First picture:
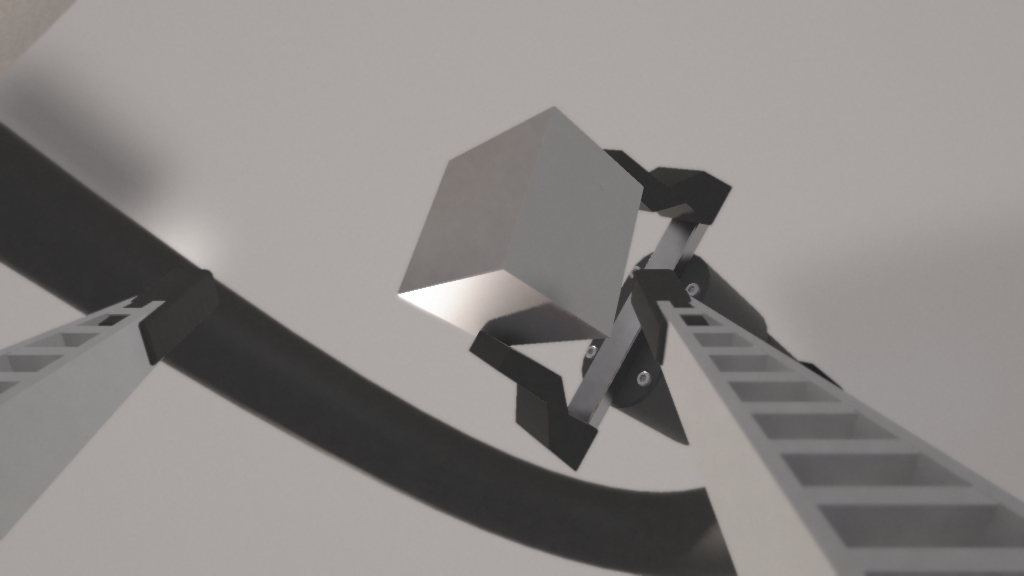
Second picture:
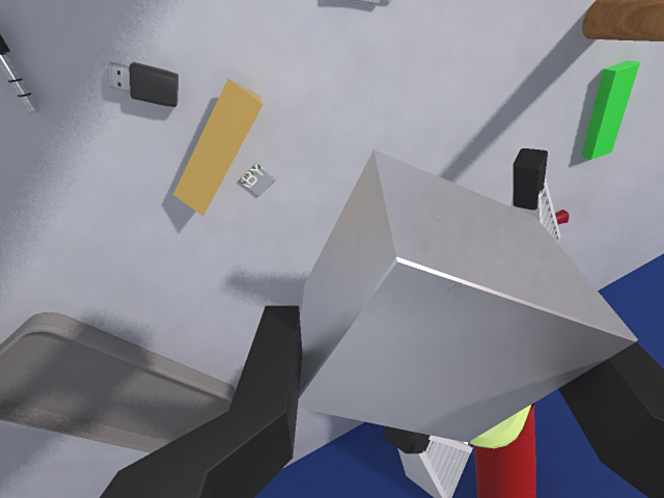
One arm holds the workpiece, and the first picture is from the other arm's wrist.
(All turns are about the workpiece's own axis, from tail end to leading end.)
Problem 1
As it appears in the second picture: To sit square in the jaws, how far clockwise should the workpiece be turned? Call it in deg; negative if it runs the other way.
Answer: -22
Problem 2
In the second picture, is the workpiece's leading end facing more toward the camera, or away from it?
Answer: away
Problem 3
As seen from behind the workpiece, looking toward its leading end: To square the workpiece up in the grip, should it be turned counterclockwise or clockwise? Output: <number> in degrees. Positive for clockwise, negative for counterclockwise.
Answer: -22
